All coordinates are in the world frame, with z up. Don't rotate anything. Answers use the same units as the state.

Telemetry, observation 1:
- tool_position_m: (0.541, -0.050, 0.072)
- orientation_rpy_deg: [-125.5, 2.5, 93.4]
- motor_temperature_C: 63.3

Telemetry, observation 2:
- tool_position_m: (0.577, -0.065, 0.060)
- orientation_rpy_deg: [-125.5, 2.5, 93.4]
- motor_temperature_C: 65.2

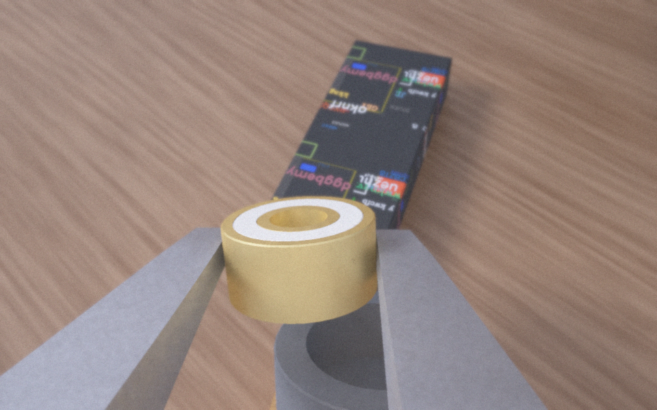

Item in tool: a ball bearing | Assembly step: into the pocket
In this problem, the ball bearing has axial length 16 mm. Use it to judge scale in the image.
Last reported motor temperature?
65.2 C
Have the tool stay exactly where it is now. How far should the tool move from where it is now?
(0.000, 0.000, 0.000)
